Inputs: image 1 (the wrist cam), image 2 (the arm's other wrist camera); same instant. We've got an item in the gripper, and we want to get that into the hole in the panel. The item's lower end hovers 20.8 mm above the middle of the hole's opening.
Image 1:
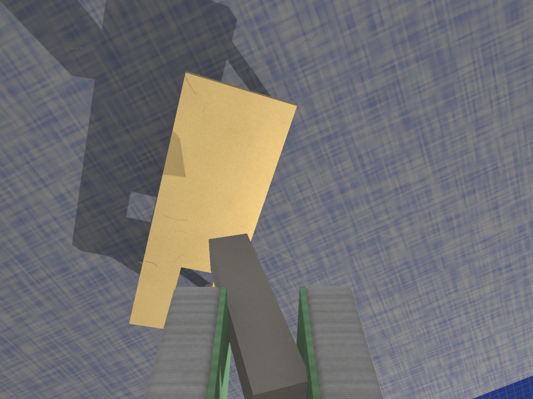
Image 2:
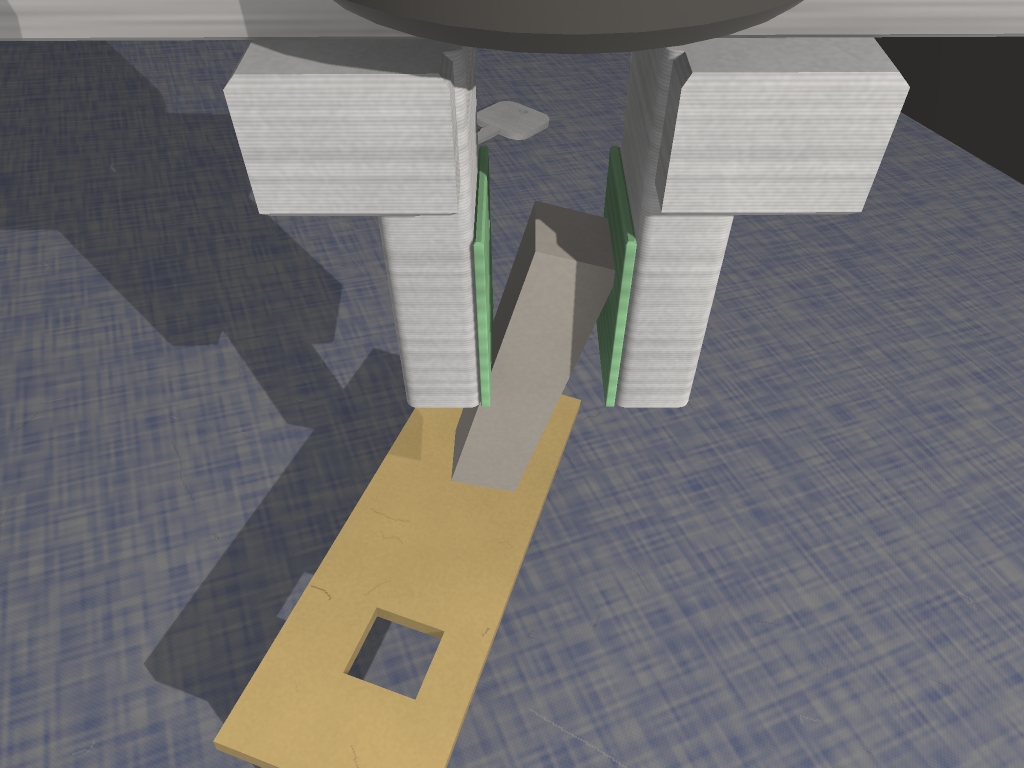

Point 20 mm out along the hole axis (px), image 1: (191, 322)
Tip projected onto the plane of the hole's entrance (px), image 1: (226, 219)

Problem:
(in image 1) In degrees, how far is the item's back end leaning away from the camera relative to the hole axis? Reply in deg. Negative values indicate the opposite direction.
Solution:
3
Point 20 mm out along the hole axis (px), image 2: (394, 589)
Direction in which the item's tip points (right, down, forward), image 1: [-0.28, -0.47, 0.84]
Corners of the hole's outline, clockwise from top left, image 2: (376, 607), (444, 631), (415, 699), (342, 672)

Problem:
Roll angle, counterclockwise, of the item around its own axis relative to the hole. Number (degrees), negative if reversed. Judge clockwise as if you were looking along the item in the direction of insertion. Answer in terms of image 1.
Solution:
18

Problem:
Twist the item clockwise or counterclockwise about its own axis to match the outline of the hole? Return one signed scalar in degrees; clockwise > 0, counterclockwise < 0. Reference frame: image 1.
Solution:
18
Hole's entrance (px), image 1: (194, 284)
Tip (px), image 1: (228, 252)
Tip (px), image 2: (484, 460)
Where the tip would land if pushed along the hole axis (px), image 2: (476, 528)
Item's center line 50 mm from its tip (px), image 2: (571, 247)
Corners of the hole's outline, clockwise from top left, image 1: (181, 267), (216, 273), (207, 301), (173, 295)
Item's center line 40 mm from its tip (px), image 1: (264, 357)
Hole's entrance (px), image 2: (395, 651)

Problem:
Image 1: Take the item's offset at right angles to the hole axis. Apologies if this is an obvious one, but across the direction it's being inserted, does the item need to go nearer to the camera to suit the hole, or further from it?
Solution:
further

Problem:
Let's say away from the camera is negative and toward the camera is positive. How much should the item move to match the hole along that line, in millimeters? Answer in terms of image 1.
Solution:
-28.2 mm
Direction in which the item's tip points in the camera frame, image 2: [-0.26, 0.66, 0.70]
